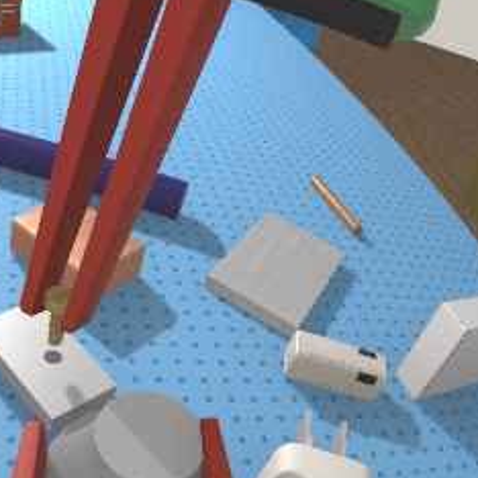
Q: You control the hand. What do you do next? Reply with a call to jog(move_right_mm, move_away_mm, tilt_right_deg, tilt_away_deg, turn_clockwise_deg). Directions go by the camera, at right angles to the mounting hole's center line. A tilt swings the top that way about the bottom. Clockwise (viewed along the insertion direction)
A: jog(0.1, 0.2, 0, 0, 0)
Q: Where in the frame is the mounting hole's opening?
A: x=53, y=357
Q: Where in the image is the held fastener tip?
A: x=55, y=340
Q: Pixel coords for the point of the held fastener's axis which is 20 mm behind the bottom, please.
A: x=60, y=295
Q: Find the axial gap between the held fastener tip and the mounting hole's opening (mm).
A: 8.2 mm
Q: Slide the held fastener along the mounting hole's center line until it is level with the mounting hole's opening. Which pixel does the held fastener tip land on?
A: x=52, y=357
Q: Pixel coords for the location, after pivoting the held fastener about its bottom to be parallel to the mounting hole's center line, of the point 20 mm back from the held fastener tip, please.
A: x=61, y=295
